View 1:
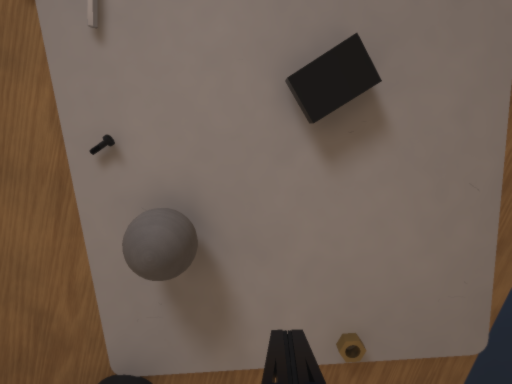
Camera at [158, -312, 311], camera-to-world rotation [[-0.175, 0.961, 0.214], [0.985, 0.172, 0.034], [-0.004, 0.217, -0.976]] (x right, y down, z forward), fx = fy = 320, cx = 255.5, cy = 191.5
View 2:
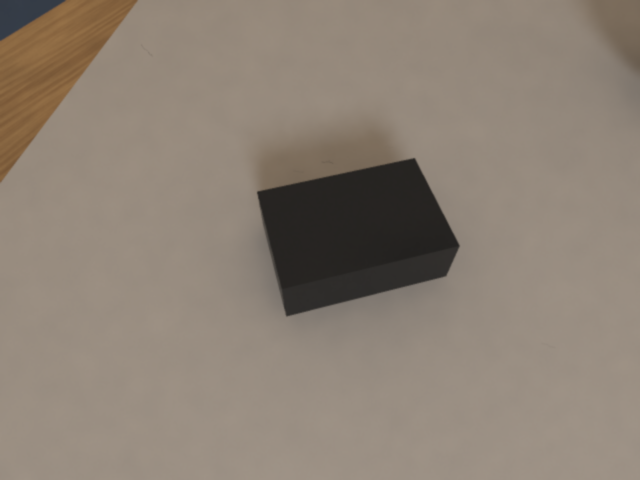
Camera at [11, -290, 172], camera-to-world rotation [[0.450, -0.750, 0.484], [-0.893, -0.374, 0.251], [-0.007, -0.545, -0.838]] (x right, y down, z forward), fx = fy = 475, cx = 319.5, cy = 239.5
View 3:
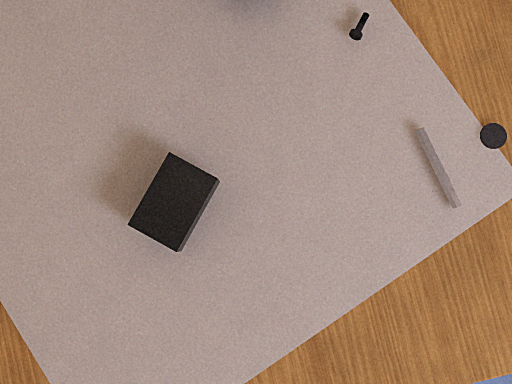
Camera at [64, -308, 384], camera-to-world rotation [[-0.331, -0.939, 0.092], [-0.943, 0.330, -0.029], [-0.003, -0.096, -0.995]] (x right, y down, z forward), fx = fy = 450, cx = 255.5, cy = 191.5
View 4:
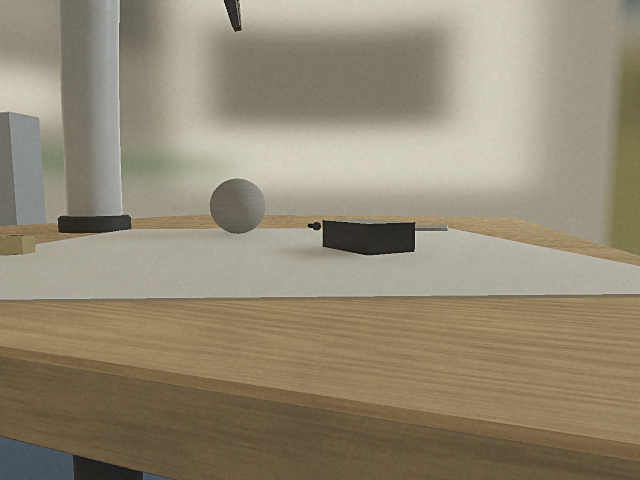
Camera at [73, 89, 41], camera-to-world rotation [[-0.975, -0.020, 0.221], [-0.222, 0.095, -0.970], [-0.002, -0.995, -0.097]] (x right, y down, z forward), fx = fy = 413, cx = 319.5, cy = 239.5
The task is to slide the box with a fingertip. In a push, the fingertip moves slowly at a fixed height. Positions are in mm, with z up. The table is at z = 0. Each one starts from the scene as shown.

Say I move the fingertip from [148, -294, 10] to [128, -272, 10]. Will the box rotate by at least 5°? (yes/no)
no

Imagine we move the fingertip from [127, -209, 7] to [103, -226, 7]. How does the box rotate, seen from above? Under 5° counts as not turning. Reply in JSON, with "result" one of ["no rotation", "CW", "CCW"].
{"result": "CCW"}

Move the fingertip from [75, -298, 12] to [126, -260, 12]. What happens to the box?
It slides, and turns counterclockwise by about 40° (seen from above).

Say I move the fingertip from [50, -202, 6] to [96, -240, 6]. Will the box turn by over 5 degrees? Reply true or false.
false

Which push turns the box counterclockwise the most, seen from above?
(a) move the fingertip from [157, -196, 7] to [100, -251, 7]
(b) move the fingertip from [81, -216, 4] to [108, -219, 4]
(a)

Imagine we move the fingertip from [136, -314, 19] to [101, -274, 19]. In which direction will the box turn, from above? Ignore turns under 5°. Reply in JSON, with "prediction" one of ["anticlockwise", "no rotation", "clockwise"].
{"prediction": "clockwise"}

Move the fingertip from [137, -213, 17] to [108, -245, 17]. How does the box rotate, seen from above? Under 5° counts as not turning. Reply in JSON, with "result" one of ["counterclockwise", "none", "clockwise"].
{"result": "counterclockwise"}

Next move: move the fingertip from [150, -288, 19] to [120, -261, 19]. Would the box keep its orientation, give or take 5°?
Yes.
